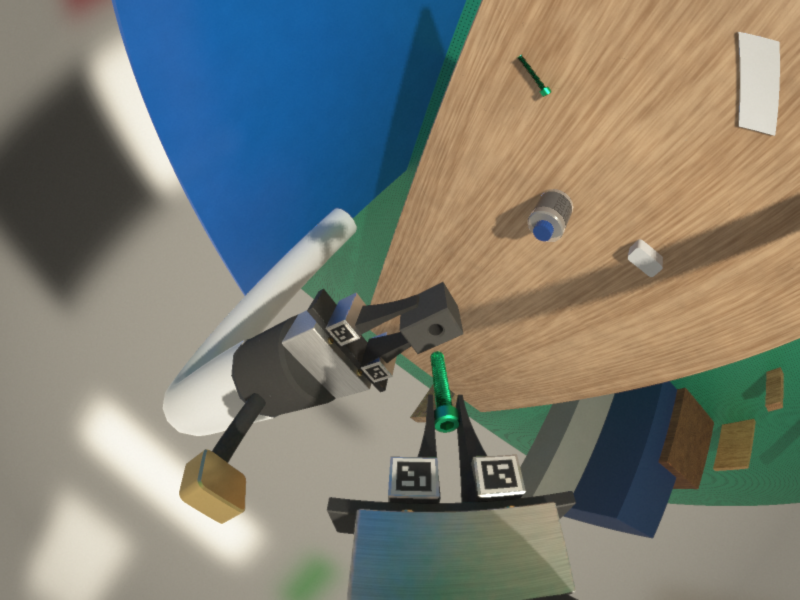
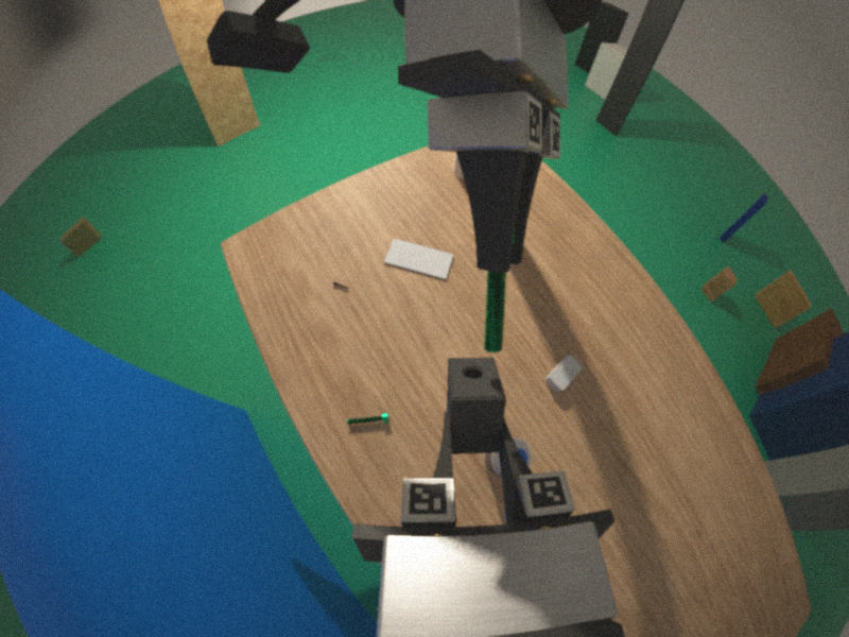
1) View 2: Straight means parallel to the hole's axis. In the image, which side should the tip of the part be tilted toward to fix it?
Left
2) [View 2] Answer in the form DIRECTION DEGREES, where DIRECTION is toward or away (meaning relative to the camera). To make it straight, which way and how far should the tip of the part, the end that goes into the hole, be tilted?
away 3
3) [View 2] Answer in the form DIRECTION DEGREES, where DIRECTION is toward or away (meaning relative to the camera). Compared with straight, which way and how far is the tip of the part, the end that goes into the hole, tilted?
toward 3
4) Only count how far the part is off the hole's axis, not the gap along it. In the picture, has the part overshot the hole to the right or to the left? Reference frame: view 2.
It has overshot to the right.
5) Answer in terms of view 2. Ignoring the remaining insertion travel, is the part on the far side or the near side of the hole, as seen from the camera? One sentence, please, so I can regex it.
It is on the near side.
